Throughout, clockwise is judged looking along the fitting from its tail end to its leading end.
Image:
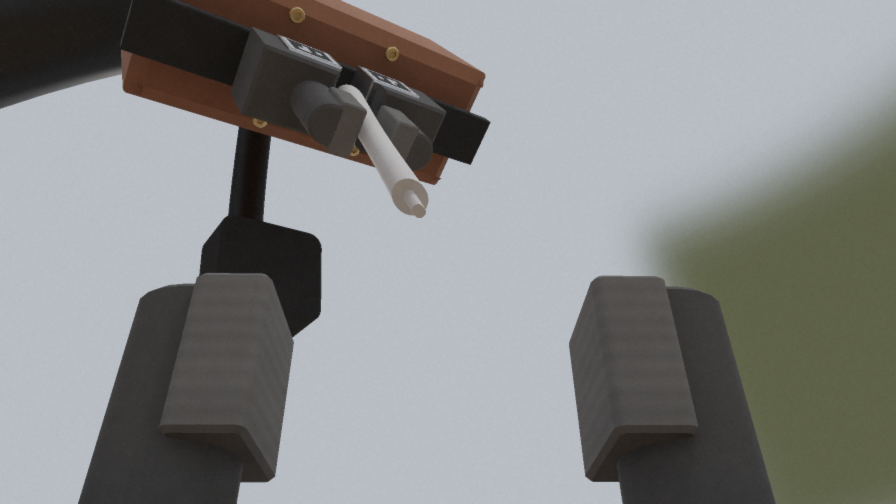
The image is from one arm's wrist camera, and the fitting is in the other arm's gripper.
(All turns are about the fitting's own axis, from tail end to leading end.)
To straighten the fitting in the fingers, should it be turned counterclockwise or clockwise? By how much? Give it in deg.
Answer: 31.8° clockwise
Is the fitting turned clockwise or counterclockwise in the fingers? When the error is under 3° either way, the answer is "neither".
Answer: Counterclockwise
